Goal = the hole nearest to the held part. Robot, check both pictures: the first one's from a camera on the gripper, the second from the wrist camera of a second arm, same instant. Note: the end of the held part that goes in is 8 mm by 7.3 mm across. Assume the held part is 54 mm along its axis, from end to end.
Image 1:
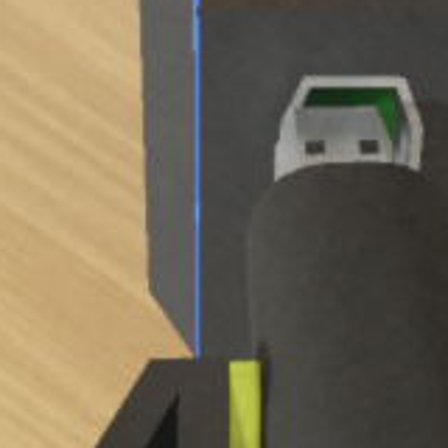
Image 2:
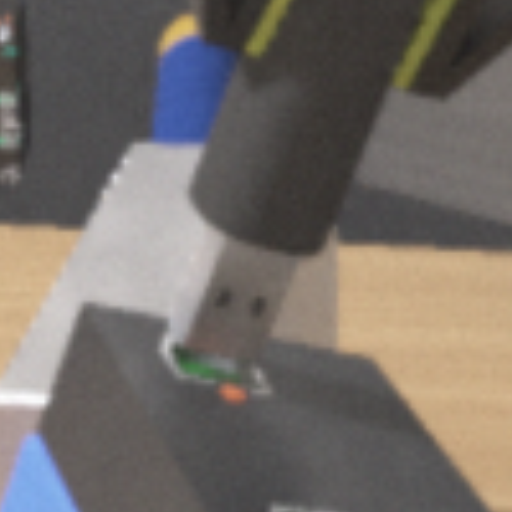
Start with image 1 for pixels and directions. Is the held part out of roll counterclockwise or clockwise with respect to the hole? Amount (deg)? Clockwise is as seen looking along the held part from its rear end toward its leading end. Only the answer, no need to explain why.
Counterclockwise, 1 degree

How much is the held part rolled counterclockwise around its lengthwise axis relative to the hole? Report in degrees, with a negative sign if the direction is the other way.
+1
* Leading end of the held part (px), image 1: x=333, y=154
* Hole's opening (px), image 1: x=350, y=137
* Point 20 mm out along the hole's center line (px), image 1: x=366, y=298
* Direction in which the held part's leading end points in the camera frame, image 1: [-0.04, -0.66, 0.75]
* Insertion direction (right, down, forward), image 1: [0.00, -0.66, 0.75]
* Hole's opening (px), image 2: x=211, y=363
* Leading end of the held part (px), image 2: x=207, y=340
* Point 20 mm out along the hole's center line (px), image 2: x=281, y=169
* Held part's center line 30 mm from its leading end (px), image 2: x=324, y=48
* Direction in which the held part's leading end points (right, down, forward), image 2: [-0.36, 0.92, 0.15]
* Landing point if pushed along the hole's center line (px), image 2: x=199, y=361
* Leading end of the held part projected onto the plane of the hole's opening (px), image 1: x=331, y=138
